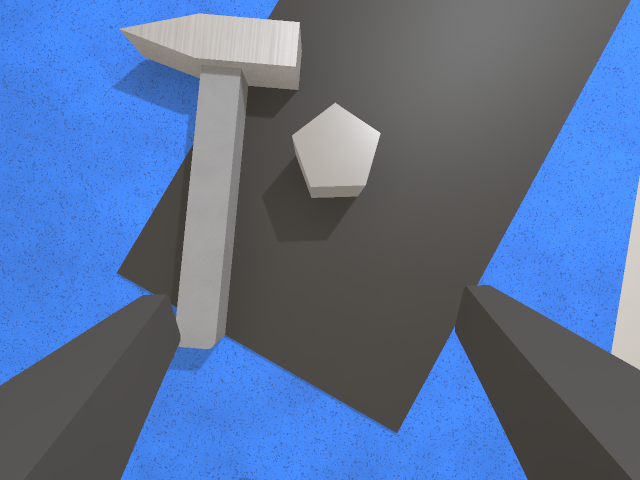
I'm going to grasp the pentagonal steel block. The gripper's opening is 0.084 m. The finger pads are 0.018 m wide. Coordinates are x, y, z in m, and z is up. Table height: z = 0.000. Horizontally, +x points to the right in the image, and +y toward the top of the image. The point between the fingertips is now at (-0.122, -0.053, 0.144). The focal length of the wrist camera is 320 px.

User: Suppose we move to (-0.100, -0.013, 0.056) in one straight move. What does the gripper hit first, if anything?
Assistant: Nothing
